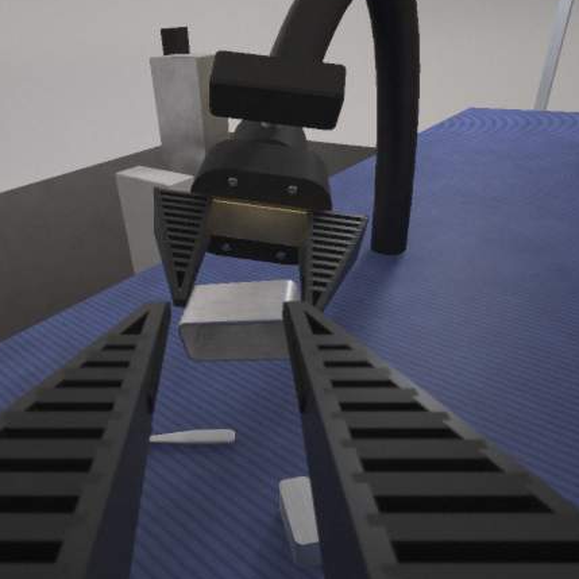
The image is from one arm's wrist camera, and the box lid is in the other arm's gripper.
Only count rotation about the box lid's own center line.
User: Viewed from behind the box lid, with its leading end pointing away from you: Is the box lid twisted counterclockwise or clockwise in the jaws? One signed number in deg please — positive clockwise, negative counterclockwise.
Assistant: 17
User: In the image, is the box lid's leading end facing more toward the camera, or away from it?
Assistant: toward
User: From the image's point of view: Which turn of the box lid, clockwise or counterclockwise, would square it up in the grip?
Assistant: clockwise
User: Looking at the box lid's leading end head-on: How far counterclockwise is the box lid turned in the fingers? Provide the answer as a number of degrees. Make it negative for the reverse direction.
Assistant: 17
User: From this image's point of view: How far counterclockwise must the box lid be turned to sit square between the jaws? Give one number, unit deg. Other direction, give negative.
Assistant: -17
